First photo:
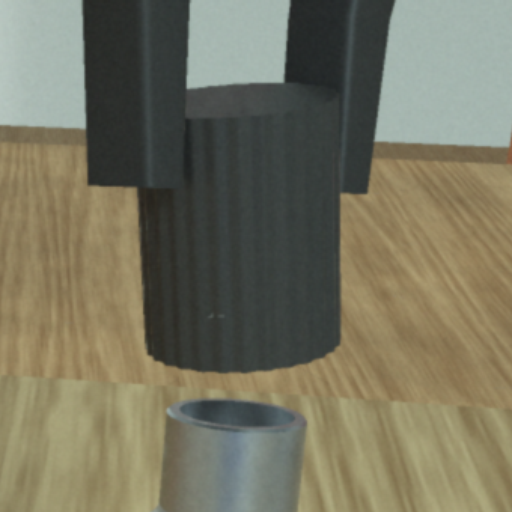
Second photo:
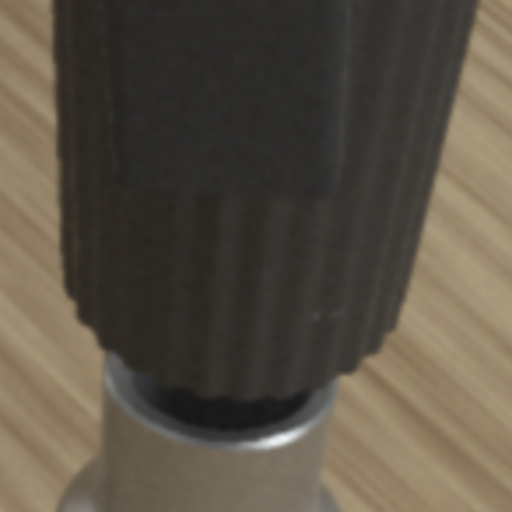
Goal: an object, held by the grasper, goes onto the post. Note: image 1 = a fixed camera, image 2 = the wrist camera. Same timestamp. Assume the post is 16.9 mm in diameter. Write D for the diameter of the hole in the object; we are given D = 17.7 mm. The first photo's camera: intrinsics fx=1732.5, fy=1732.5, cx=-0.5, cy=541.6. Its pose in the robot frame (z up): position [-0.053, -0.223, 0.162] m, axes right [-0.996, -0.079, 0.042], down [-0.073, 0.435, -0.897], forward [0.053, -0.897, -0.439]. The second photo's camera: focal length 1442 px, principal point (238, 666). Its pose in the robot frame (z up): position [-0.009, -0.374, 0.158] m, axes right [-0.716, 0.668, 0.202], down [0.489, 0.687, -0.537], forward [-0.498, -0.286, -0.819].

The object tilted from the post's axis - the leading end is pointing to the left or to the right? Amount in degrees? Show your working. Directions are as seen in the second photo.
Leading end at (235, 267)
10 mm back along its center line: (248, 145)
If it were straight, that would be at (251, 129)
The difference has a component of 1.3 px to the left
At about 16.49 px/mm, that's 1.3 / 16.49 = 0.1 mm
Its tail end leans asin(0.1 / 10) = 1° that way, so its leading end points to the right
So: Right, 1°
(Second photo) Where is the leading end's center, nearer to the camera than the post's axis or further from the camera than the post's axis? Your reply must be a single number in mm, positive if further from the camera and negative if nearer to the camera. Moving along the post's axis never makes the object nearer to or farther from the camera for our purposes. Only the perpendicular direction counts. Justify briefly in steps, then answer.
The second photo: leading end at (235, 267), post at (221, 366)
The first photo: leading end at (242, 343), post at (237, 413)
Let g be the gap along the axis, d the offset away from the second photo's camera, and s the offset to the right in the second photo
s ≈ 0.2 mm
In the second photo it looks 6.5 mm out along the axis: 0.78 g + 0.62 d = 6.5
In the first photo it looks -0.2 mm across the axis (right is positive): 0.68 d + 0.73 s = -0.2
Solving: g = 8.7 mm, d = -0.5 mm
So: -0.5
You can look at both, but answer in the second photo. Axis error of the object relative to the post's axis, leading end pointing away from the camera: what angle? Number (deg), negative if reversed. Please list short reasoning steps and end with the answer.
Leading end at (235, 267)
10 mm back along its center line: (248, 145)
If it were straight, that would be at (251, 129)
The difference has a component of 14.6 px nearer to the camera
At about 8.77 px/mm, that's 14.6 / 8.77 = 1.7 mm
Its tail end leans asin(1.7 / 10) = 10° that way, so its leading end points further from the camera
So: 10
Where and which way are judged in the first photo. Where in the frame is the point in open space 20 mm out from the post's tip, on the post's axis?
(253, 246)
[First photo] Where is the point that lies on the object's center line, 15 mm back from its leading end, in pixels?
(238, 217)
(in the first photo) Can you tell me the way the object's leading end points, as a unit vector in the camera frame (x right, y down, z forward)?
[0.08, 0.92, 0.39]
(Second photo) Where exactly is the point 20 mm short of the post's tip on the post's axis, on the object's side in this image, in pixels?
(251, 103)
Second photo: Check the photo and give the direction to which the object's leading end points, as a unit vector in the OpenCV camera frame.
[-0.08, 0.50, 0.86]
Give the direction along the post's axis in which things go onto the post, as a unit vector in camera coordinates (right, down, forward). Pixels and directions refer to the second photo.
[-0.10, 0.64, 0.77]
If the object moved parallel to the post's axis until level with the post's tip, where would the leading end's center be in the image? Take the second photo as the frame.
(223, 370)
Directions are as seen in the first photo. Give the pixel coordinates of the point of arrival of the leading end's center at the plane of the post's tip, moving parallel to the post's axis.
(235, 413)
